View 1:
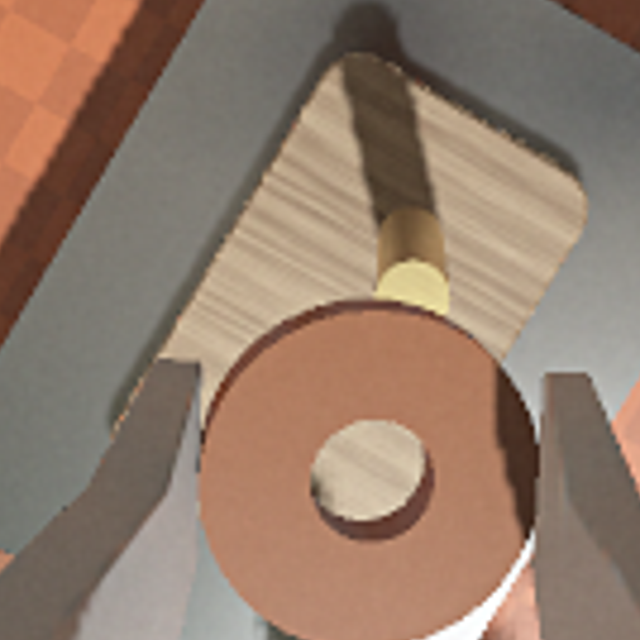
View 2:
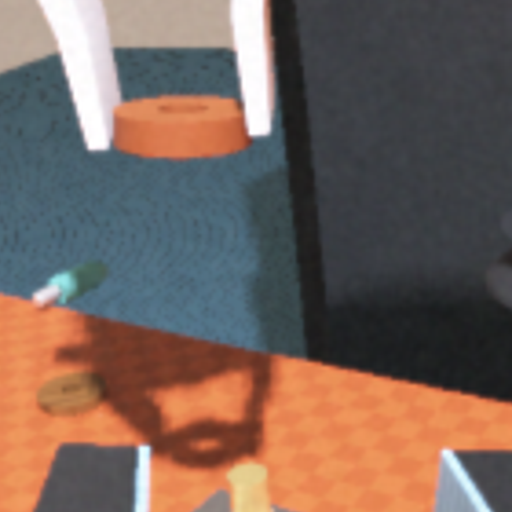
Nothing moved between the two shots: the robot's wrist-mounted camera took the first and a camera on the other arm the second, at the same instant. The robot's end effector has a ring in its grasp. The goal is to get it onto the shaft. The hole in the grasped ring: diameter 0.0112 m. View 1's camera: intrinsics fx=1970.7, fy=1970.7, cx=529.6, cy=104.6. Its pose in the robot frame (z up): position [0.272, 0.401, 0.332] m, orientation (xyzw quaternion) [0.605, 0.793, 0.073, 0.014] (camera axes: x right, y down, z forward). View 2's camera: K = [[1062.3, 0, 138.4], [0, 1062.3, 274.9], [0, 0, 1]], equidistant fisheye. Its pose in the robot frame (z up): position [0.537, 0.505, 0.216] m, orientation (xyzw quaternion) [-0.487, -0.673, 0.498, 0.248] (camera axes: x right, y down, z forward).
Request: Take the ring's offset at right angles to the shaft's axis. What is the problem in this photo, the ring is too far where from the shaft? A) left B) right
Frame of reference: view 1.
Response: A
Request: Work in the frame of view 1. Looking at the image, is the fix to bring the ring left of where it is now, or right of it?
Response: The fix is to bring it right.
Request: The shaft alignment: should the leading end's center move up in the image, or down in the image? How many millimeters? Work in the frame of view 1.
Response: Down, 4.5 mm
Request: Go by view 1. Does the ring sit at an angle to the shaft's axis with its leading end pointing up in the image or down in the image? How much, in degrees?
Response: Down, 4.2°
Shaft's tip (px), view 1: (412, 297)
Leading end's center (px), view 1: (364, 461)
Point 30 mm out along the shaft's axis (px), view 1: (414, 353)
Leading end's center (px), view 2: (183, 142)
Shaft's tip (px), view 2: (247, 474)
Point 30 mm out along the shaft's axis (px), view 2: (234, 370)
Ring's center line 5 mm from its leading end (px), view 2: (182, 120)
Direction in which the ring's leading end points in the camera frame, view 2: [0.03, 0.94, 0.33]
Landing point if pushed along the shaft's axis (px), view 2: (228, 466)
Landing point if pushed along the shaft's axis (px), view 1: (374, 266)
